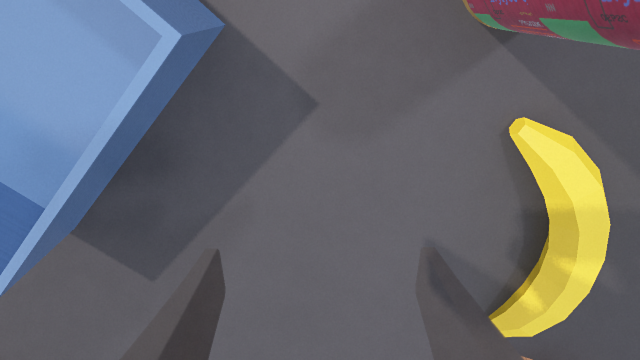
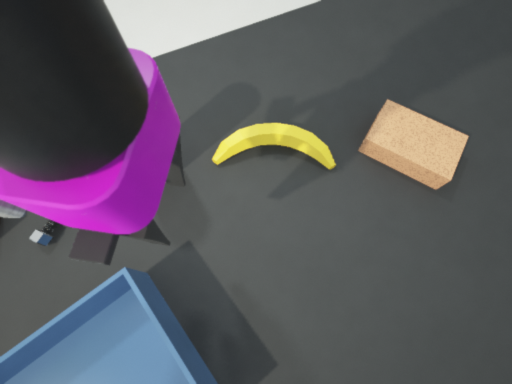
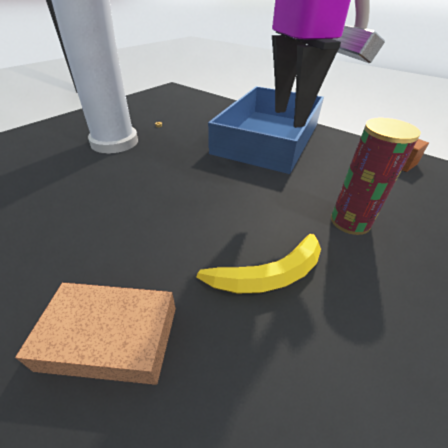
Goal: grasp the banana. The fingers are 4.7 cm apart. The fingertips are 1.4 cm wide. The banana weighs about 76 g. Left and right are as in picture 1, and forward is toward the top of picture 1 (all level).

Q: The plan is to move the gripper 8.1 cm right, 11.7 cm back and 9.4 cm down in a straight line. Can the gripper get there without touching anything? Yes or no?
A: Yes
